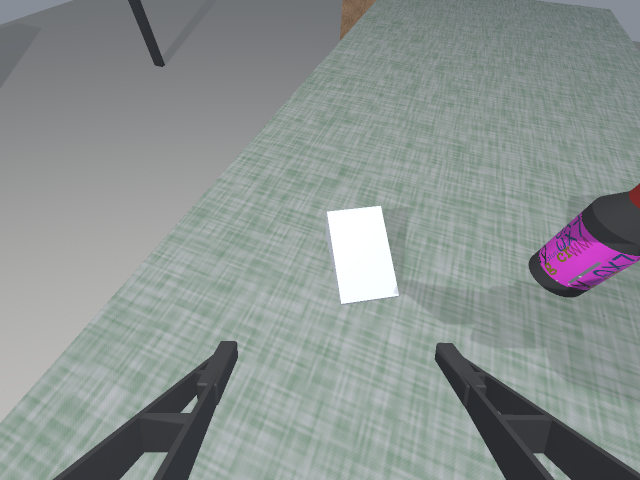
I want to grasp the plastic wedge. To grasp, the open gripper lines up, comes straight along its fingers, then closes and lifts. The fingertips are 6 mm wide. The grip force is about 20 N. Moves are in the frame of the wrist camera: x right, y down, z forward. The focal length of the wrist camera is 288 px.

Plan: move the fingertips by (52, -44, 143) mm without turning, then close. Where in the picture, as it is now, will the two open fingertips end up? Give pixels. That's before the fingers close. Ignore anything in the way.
(336, 243) and (429, 245)

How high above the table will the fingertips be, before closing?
13 mm

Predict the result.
A finger hits the plastic wedge on the way in.
